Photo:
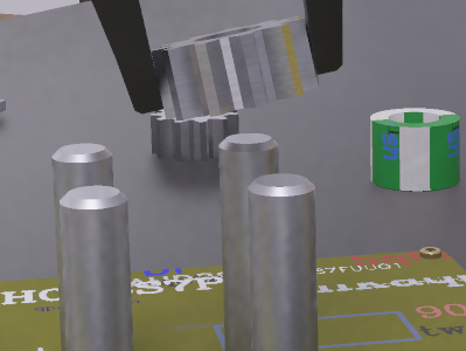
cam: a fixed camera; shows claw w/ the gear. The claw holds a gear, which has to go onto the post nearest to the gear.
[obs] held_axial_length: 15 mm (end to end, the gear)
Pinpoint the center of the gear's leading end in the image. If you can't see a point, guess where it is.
[242, 101]
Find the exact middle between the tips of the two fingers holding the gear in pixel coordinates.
[238, 87]
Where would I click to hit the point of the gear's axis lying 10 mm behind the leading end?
[232, 55]
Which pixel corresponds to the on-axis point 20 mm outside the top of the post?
[245, 46]
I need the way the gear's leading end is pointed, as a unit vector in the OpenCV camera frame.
[0.22, 0.98, 0.05]
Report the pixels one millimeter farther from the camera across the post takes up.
1.1
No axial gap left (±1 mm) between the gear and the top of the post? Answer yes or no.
No
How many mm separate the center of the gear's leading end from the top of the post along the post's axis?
9 mm
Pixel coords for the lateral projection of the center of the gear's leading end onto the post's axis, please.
[247, 97]
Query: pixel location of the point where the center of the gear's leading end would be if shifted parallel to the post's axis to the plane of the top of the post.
[243, 143]
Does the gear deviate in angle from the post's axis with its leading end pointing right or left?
Right
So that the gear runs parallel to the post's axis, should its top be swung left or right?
Right
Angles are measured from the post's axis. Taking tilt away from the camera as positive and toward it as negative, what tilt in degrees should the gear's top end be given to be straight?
-5°
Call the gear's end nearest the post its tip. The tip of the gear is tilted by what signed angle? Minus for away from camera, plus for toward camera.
+5°
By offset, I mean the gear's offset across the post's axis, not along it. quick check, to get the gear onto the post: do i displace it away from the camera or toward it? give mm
away from the camera, 5 mm
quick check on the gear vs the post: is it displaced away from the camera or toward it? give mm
toward the camera, 5 mm
